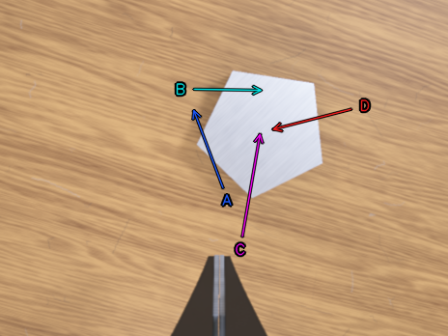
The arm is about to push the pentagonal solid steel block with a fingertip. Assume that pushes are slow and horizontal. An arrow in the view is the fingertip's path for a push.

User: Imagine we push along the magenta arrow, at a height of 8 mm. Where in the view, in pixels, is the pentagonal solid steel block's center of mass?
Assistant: (261, 131)

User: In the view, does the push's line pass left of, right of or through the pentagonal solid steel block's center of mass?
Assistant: Through it

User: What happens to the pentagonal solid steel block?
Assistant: It slides along with almost no turn.
